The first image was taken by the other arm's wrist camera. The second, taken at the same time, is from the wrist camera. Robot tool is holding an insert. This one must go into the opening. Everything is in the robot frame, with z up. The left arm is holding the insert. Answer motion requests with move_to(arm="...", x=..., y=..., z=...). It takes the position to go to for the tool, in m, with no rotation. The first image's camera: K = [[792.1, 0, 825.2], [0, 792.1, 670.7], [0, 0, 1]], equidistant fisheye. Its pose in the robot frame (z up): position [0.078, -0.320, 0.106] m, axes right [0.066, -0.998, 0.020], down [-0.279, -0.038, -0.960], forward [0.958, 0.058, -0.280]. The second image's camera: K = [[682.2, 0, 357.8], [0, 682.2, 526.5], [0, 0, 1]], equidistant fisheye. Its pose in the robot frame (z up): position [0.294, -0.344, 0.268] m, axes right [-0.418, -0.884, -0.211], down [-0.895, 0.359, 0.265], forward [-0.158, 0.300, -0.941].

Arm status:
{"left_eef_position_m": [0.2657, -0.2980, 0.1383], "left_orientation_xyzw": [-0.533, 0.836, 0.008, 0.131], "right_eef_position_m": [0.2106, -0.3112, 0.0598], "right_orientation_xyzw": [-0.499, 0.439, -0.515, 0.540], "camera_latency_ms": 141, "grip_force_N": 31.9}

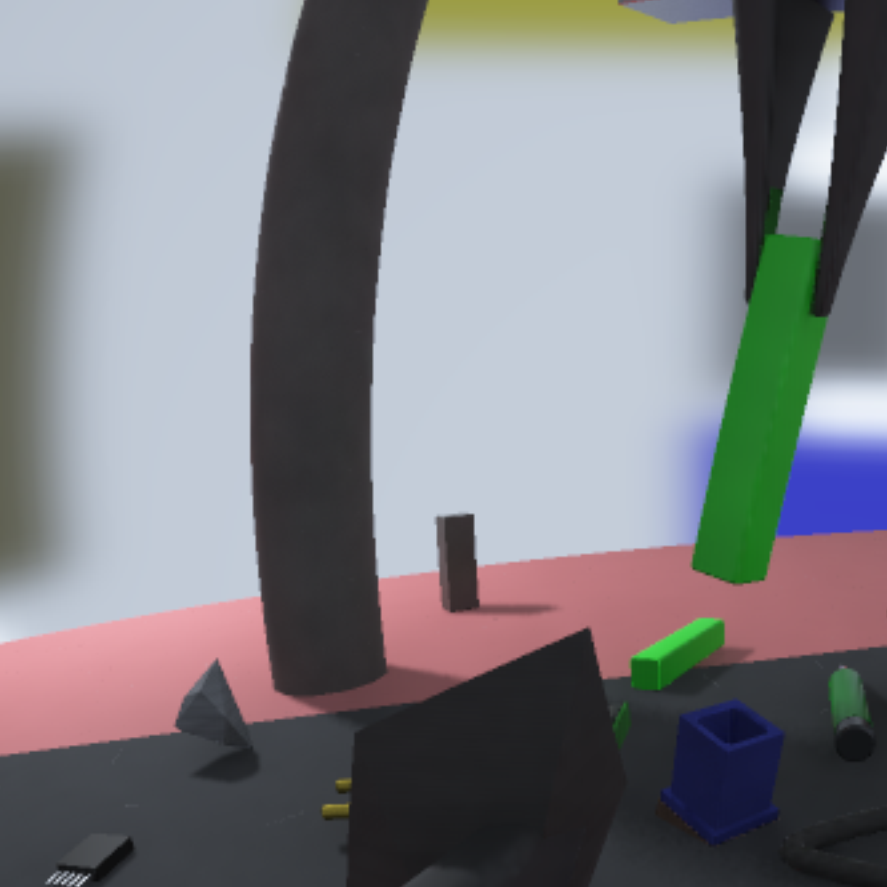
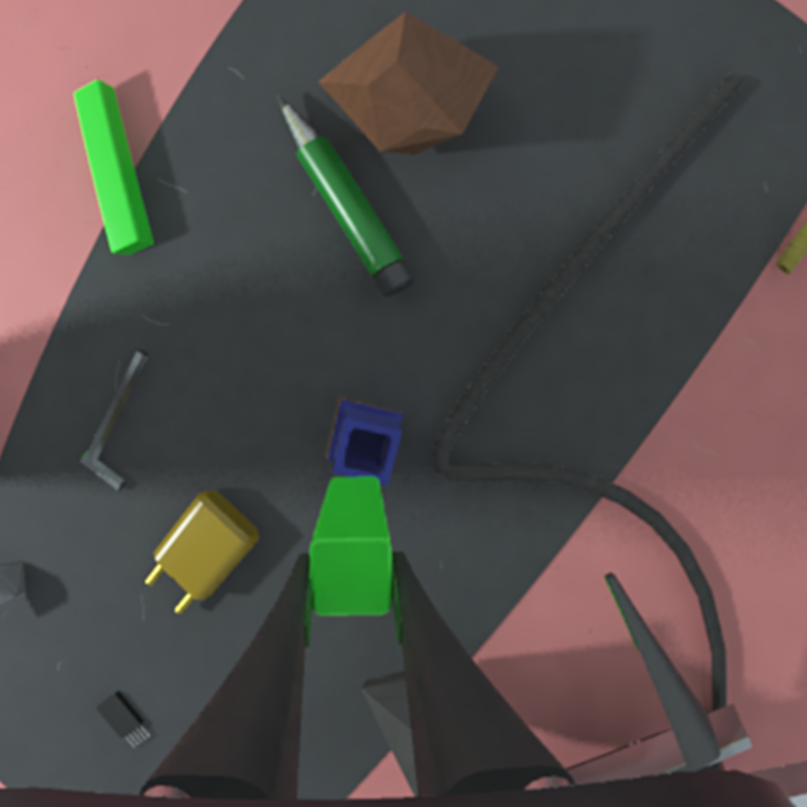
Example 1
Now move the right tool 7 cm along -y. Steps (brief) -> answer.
Now at [0.2106, -0.3112, 0.0598]
Move by [0.0000, -0.0700, 0.0000]
x: 0.2106 + 0.0000 = 0.2106
y: -0.3112 - 0.0700 = -0.3812
z: 0.0598 + 0.0000 = 0.0598
Final answer: move_to(arm="right", x=0.2106, y=-0.3812, z=0.0598)
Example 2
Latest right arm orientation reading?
[-0.499, 0.439, -0.515, 0.540]
